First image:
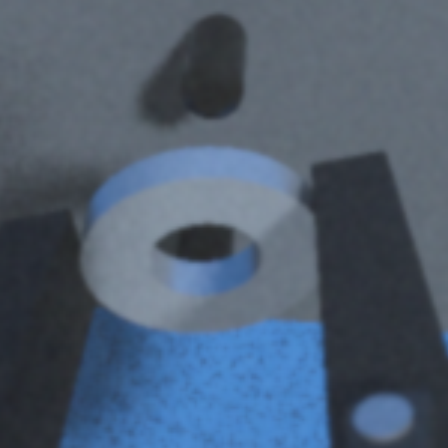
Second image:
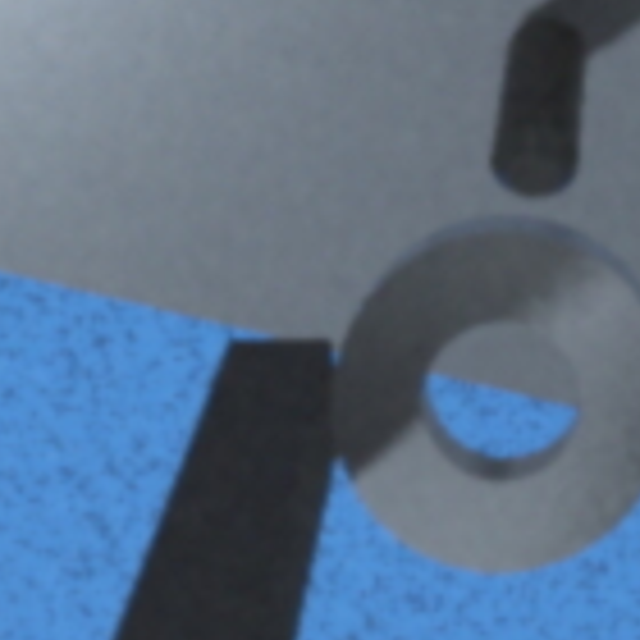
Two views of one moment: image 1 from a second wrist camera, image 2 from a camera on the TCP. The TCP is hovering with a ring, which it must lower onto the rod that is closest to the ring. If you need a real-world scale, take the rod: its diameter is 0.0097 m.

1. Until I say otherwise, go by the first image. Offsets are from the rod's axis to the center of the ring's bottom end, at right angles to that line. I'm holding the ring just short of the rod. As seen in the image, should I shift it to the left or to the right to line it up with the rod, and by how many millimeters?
To the left, 1.0 mm

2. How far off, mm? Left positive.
-1.0 mm

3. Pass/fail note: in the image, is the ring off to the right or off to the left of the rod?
Off to the right

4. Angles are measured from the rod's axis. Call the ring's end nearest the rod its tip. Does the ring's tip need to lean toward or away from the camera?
It needs to lean away from the camera.

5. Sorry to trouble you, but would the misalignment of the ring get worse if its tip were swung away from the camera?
No

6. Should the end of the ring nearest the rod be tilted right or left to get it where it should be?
right

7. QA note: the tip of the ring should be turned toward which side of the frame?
Right

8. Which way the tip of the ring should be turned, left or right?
It should be turned to the right.

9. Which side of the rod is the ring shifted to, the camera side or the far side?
The far side, 2.8 mm.
